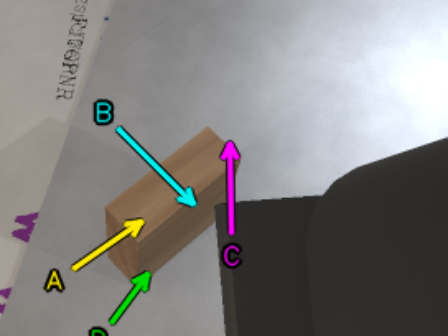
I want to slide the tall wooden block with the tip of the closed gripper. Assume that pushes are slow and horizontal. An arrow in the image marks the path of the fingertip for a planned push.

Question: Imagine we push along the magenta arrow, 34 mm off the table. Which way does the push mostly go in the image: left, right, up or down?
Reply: up

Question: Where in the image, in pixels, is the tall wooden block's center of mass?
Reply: (170, 211)

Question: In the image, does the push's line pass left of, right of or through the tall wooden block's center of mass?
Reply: Right of it

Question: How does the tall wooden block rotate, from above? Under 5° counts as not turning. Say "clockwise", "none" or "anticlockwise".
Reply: anticlockwise
